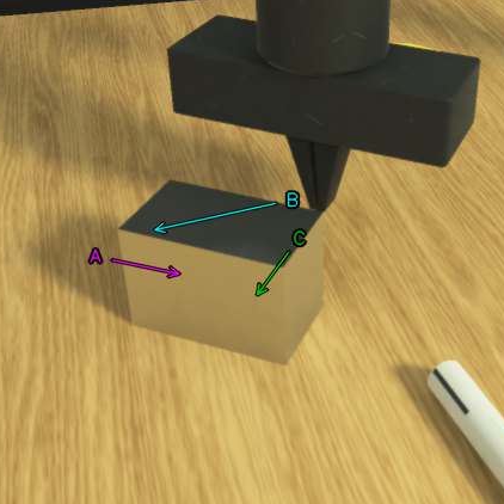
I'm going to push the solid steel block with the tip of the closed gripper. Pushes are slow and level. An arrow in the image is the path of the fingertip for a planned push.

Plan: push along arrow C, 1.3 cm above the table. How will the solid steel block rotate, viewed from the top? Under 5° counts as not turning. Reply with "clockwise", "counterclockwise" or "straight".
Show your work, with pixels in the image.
The push goes from (288, 251) to (257, 294).
In the image, it goes mostly down.
The center of mass is at (226, 269). Projected to the push's height, it's at (227, 293).
The push's line passes right of the center of mass.
Pushing down, right of the center of mass, turns it clockwise.
Answer: clockwise
